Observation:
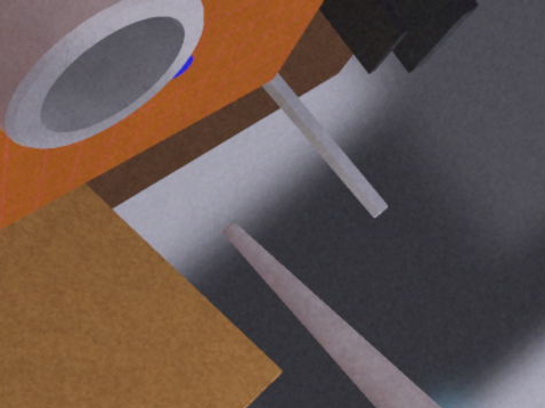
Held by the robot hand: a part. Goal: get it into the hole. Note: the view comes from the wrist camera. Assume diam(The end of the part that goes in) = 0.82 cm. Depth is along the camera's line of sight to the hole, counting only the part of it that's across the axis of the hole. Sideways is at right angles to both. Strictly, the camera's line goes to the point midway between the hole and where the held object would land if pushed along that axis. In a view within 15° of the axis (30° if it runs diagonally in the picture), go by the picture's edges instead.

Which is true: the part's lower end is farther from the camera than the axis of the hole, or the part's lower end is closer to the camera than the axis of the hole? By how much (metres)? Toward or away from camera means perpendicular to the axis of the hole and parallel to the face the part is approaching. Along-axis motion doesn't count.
farther, 0.0091 m
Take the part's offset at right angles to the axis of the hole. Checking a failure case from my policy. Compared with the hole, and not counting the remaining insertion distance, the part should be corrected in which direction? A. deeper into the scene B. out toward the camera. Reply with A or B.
B
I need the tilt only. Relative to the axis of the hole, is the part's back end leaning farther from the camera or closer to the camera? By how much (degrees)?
farther, 9 degrees
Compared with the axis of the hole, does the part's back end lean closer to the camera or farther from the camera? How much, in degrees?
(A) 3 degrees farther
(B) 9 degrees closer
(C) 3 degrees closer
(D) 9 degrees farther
D
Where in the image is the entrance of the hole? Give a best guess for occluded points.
(116, 76)
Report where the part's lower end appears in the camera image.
(228, 226)
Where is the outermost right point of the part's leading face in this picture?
(234, 221)
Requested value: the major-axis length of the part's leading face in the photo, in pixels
15 px
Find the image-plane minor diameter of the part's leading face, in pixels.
1 px
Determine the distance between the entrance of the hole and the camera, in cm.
6.7 cm
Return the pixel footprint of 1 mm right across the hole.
11.9
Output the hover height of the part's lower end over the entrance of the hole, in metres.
0.0130 m
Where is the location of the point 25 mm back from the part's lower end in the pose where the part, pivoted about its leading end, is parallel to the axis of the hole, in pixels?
(388, 391)
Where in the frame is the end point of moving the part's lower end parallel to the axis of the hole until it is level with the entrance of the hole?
(123, 119)
